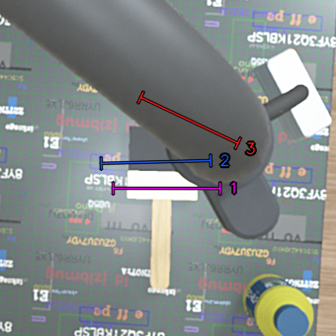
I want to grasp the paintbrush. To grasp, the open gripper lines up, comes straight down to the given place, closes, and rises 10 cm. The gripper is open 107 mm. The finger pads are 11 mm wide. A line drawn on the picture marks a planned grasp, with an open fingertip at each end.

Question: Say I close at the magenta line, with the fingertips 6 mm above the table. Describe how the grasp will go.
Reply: It's held firmly, and lifts cleanly.
